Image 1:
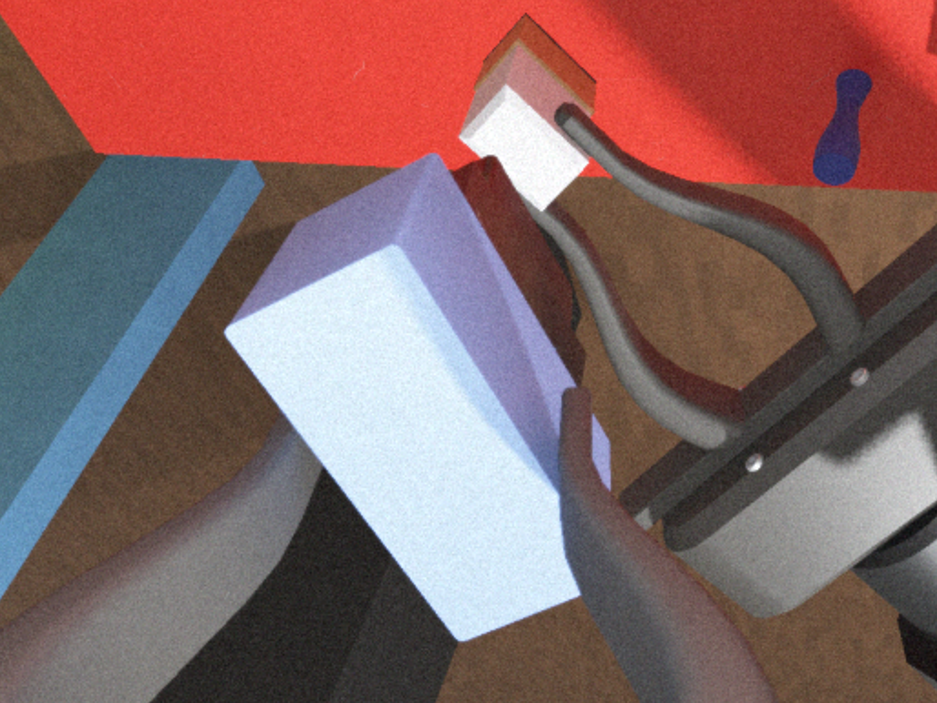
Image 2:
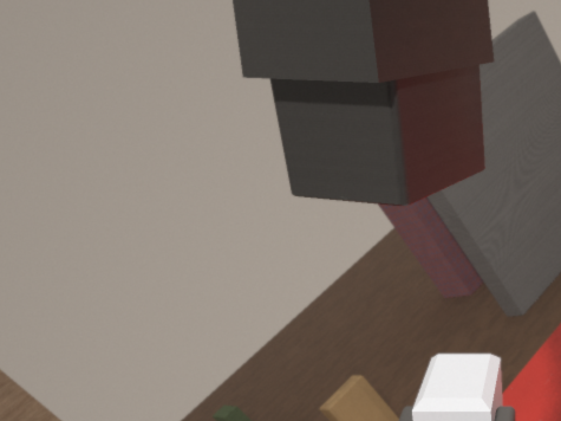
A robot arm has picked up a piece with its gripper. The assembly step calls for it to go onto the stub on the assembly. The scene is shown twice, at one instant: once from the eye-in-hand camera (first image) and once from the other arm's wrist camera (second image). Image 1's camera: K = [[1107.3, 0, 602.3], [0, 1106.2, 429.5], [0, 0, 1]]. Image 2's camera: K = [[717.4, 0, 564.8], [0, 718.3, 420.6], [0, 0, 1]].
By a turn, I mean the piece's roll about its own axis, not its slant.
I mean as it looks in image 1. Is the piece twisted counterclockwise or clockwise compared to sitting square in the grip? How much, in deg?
26.8 degrees counterclockwise
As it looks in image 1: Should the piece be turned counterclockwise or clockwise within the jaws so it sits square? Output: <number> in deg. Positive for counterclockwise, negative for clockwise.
-26.8
